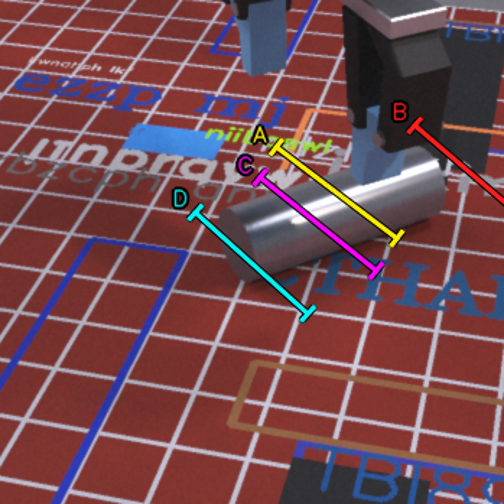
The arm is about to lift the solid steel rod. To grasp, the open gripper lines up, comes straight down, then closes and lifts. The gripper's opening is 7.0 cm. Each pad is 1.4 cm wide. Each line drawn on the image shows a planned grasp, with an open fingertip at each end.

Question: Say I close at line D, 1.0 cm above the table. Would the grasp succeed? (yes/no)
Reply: yes
